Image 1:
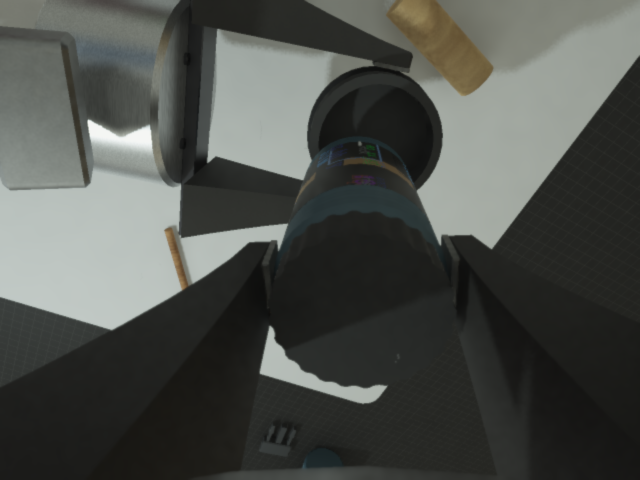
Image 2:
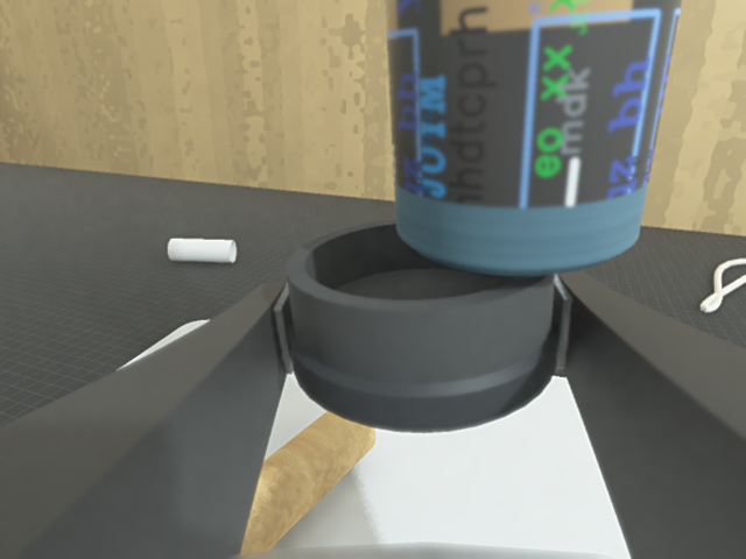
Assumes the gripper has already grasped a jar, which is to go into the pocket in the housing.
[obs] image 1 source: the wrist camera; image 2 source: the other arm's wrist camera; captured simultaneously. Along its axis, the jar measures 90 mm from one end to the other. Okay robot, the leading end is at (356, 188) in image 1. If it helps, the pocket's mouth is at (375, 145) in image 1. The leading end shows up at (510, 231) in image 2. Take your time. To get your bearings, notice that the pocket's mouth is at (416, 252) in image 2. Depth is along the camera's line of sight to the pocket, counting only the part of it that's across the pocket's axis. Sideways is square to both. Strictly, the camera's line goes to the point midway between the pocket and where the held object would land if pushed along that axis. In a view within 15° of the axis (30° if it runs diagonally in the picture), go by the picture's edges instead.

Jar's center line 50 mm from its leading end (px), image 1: (357, 240)
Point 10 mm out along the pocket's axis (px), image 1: (378, 150)
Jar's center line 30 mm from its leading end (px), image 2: (520, 59)
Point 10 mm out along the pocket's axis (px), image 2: (415, 205)
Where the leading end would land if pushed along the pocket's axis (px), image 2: (509, 256)
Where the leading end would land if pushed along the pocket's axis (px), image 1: (355, 184)
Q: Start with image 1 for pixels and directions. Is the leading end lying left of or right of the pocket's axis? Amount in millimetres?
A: Left, 13.1 mm
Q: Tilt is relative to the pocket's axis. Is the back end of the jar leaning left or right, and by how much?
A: Left, 3°
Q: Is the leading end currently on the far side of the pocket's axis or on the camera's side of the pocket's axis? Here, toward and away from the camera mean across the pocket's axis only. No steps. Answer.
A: Far side
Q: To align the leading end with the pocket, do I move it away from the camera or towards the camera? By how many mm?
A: Towards, 13.0 mm
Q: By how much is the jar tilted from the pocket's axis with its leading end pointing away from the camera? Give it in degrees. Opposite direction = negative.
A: 2
